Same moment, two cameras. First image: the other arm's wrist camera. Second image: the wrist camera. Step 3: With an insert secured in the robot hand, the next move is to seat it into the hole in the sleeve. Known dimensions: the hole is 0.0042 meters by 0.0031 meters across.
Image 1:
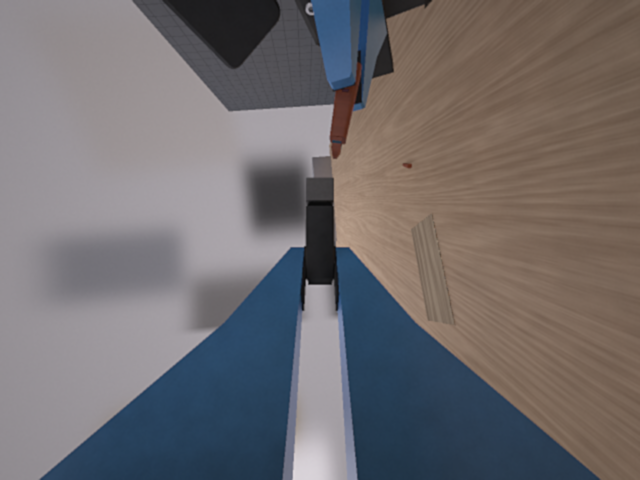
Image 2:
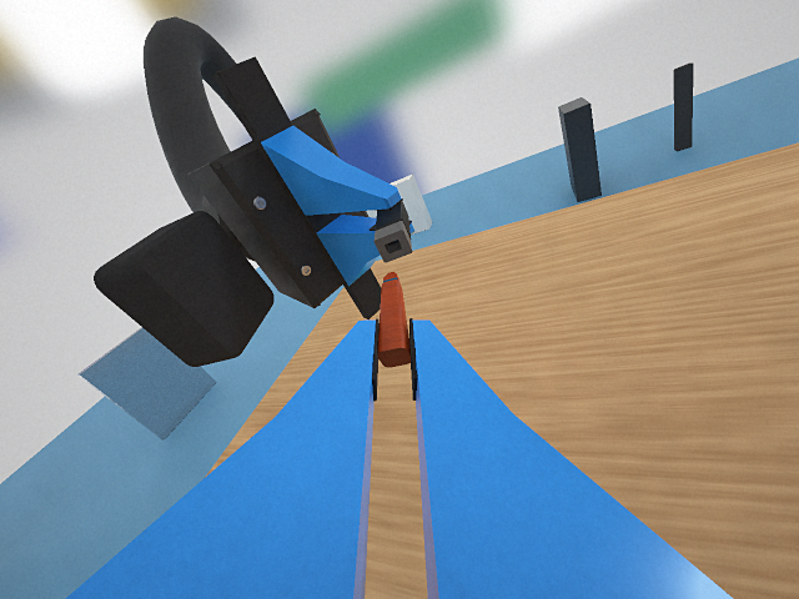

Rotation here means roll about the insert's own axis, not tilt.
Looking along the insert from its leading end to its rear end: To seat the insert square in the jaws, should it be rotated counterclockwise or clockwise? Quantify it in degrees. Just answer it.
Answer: 18° counterclockwise

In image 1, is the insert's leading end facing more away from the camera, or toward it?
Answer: Toward

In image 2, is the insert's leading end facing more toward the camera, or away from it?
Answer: Away
